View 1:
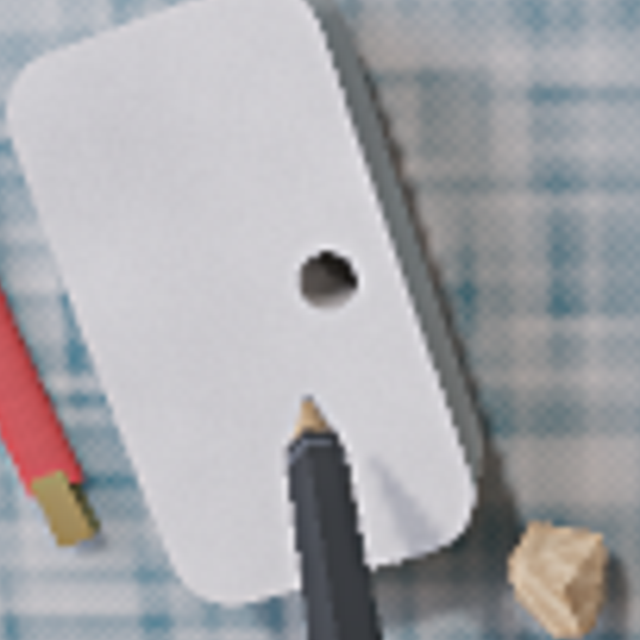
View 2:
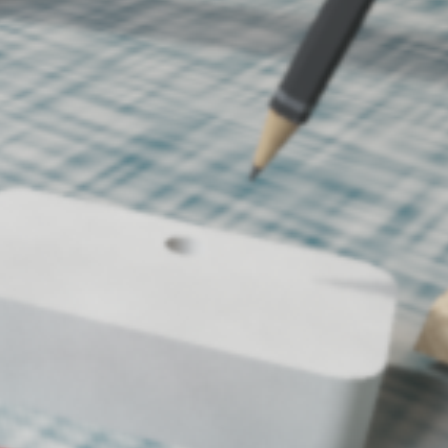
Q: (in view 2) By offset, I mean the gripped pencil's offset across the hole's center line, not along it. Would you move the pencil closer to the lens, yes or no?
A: No

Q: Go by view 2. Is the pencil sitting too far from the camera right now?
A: No

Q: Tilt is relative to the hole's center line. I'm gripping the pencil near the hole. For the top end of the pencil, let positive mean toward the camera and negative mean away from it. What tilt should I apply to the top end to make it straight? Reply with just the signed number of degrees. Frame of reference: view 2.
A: 7

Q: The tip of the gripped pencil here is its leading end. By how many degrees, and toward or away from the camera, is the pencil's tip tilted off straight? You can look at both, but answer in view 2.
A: 7 degrees, toward the camera.

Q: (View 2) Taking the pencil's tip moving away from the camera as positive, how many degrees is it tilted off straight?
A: -7°

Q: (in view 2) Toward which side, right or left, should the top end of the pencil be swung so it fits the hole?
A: left

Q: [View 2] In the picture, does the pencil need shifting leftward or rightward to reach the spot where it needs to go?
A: It needs shifting leftward.
